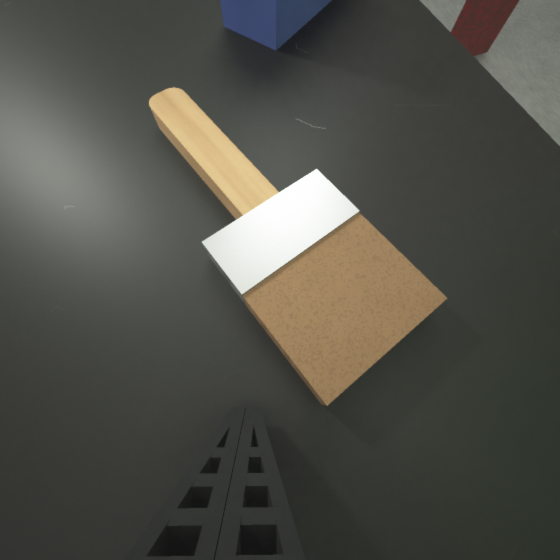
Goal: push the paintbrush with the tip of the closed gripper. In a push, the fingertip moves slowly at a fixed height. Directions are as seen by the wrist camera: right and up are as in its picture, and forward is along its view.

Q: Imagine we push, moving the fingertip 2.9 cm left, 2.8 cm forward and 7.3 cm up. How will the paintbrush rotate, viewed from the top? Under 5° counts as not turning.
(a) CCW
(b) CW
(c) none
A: c
